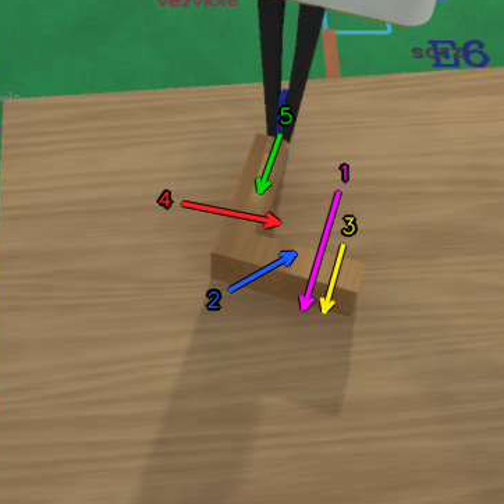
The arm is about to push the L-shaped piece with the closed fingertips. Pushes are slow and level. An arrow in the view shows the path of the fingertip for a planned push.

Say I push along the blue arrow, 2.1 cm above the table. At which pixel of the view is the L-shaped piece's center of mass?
(271, 235)

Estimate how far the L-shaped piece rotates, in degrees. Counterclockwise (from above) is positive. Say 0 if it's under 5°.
15
